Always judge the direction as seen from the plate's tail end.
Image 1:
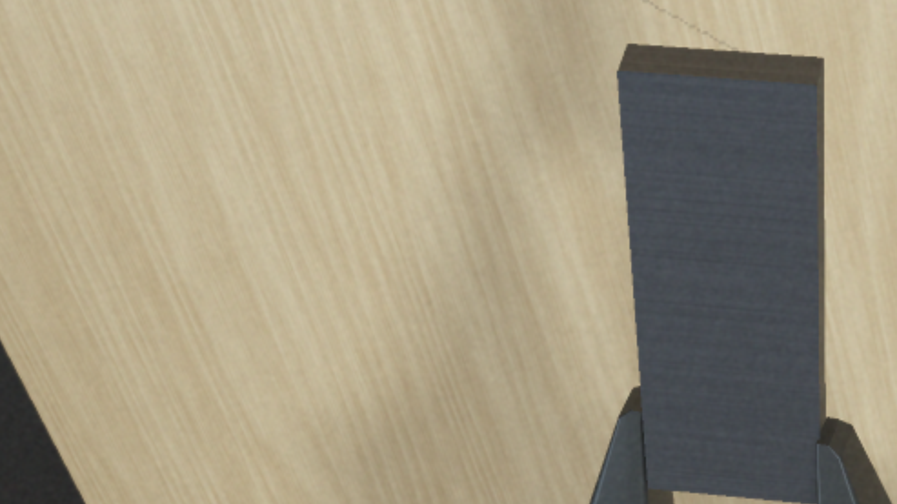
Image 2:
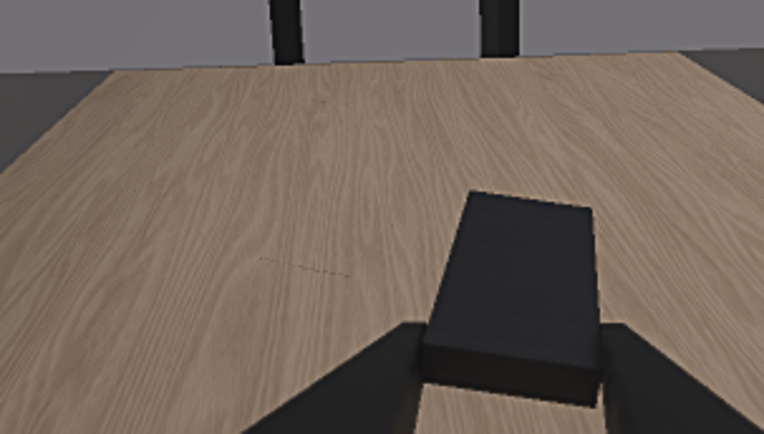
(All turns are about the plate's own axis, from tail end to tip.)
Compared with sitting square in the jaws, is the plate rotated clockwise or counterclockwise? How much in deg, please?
8.2° clockwise
